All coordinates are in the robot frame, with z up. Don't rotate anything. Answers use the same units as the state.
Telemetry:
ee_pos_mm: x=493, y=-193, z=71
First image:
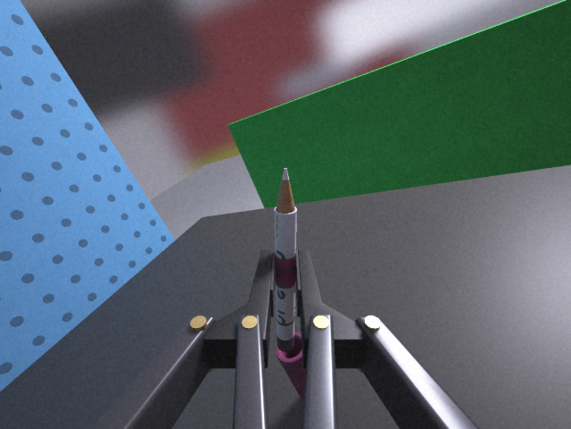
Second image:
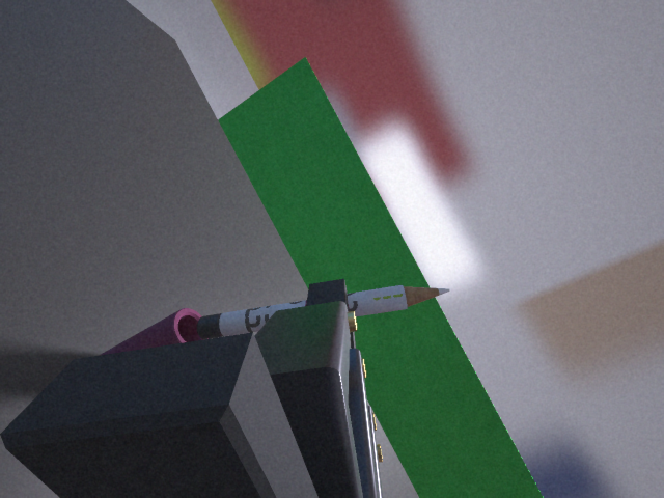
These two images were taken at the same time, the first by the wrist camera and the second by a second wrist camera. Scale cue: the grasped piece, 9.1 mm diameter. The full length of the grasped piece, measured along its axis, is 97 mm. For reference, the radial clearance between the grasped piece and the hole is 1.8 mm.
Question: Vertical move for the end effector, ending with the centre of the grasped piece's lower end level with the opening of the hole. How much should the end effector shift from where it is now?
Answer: x=0, y=0, z=-8
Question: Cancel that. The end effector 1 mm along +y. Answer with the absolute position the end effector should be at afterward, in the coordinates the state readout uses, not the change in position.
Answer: x=493, y=-192, z=71
